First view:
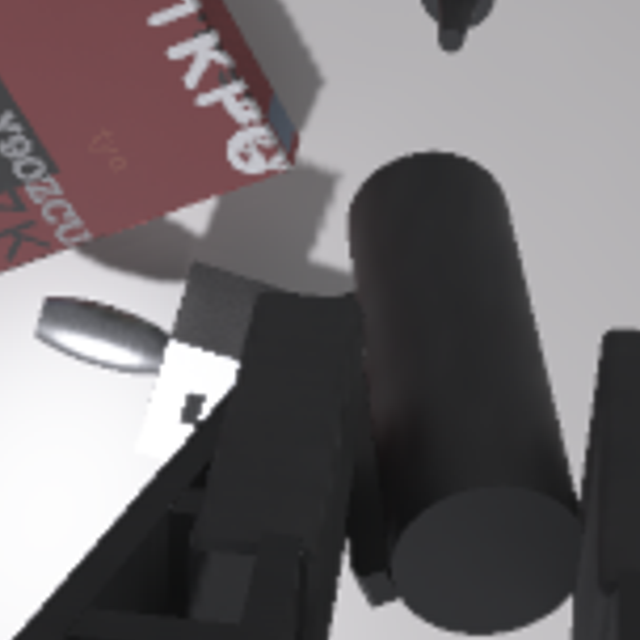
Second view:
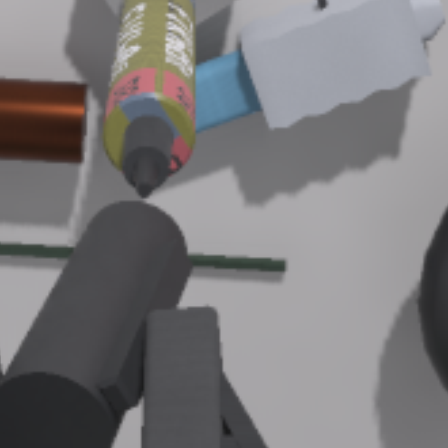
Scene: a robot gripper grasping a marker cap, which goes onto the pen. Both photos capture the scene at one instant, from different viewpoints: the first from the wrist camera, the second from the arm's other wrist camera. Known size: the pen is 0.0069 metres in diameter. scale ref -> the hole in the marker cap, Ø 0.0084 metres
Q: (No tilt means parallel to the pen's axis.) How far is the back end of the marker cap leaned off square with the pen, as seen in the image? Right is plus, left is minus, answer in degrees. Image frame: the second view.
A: -10°
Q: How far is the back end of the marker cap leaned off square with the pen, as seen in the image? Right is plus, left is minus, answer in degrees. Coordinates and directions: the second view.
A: -10°
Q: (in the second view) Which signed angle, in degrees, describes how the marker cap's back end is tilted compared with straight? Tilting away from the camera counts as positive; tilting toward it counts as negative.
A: +3°
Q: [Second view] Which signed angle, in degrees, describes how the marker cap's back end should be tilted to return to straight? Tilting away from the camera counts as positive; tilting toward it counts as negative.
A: -3°
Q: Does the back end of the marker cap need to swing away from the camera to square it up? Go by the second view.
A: No
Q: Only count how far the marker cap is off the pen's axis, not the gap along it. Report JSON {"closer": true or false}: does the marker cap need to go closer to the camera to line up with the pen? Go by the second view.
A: {"closer": false}
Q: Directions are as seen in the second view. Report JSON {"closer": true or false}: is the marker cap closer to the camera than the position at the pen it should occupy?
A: {"closer": true}
